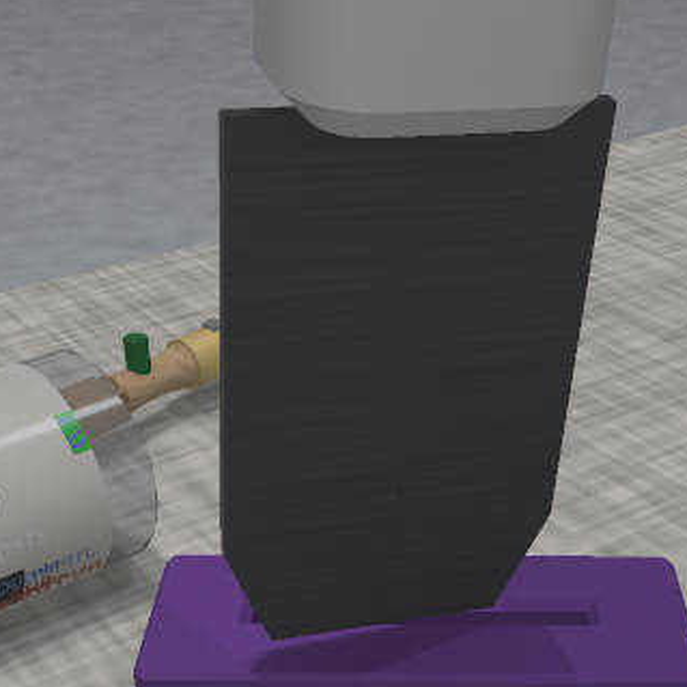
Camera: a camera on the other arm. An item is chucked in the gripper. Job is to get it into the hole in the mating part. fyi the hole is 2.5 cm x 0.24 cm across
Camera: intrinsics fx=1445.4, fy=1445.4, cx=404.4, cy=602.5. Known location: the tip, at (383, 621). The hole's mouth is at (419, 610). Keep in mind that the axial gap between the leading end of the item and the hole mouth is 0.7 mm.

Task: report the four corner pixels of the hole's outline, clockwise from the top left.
(252, 601), (586, 603), (589, 619), (249, 618)

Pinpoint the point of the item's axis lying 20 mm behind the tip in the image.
(403, 375)

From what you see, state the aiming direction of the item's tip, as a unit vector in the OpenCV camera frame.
[-0.07, 0.80, 0.60]

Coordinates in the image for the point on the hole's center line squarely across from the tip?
(419, 602)

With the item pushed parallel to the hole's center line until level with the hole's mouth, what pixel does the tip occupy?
(383, 629)

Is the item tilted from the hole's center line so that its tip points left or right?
Left

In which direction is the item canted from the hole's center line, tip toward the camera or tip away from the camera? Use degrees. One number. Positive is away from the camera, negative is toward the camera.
5

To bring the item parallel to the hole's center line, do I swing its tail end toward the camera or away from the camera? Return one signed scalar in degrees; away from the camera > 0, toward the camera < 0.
5

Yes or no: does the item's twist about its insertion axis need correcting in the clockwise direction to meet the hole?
Yes

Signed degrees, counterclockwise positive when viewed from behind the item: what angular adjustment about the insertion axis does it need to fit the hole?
-20

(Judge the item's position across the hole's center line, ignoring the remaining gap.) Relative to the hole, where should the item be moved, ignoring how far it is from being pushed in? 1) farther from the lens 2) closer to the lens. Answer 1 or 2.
1

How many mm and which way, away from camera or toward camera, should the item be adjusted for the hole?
2.6 mm away from the camera.
